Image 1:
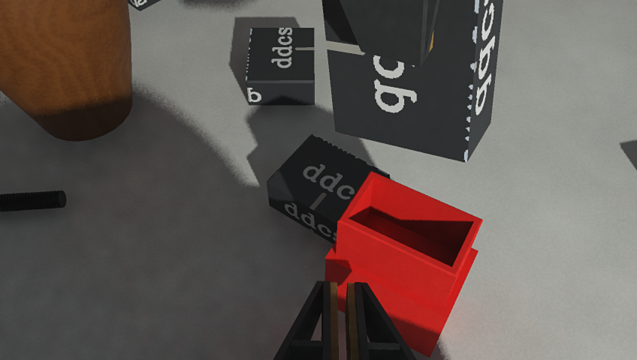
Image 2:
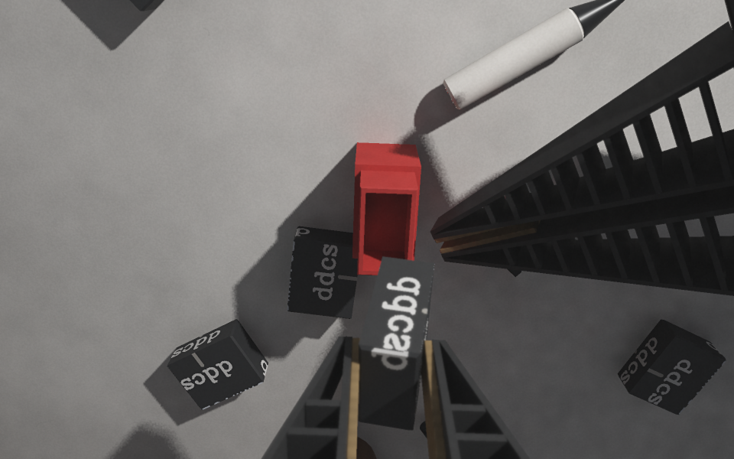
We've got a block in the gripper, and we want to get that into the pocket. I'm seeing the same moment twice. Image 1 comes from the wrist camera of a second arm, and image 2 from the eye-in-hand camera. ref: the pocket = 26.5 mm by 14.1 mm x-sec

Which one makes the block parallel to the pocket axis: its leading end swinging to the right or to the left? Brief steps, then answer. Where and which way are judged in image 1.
Leading end at (411, 130)
10 mm back along its center line: (411, 82)
If it were straight, that would be at (419, 91)
The difference has a component of 9.7 px to the left
At about 5.8 px/mm, that's 9.7 / 5.8 = 1.7 mm
Its rear end leans asin(1.7 / 10) = 10° that way, so its leading end points to the right
Final answer: left
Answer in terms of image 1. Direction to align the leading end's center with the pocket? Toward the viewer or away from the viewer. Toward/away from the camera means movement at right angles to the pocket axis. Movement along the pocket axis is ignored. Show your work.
Image 1: leading end at (411, 130), pocket at (410, 219)
Image 2: leading end at (406, 296), pocket at (386, 233)
Let g be the gap along the axis, d the offset away from image 1's camera, and s the offset to the right in image 1
s ≈ -3.8 mm
In image 1 it looks 16.2 mm out along the axis: 0.56 g + 0.83 d + 0.02 s = 16.2
In image 2 it looks 4.1 mm across the axis (right is positive): -0.99 d - 0.15 s = 4.1
Solving: g = 34.3 mm, d = -3.6 mm
Final answer: away
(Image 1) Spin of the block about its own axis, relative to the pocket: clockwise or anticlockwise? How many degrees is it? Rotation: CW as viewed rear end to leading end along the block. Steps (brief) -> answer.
Across its leading end, its midline runs from (354, 117) to (475, 144)
Matched to the pocket, that would run from (354, 117) to (475, 144)
So it's rolled about 0°
Final answer: 0°
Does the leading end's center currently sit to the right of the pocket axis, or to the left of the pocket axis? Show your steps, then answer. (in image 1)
Leading end at (411, 130), pocket at (410, 219)
Gap along the axis ≈ 34.6 mm
Pushed straight in, it lands at (392, 228)
Its miss has a component of 16.2 px to the left
Scale that way ≈ 4.27 px/mm
Offset = 16.2 / 4.27 = 3.8 mm
Final answer: left
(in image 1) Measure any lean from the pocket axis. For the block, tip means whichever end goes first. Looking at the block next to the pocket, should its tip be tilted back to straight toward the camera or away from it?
Its tip should be tilted back away from the camera.
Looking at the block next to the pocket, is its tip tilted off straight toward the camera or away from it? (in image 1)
Its tip is tilted off toward the camera.
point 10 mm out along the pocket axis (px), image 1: (416, 195)
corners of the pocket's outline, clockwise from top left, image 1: (373, 177), (474, 221), (452, 267), (347, 218)
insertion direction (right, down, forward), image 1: [0.00, 0.60, 0.80]
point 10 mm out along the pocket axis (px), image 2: (387, 246)
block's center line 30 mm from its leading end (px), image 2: (388, 385)
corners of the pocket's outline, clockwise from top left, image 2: (365, 192), (412, 194), (406, 272), (362, 270)
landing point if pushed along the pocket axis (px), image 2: (400, 242)
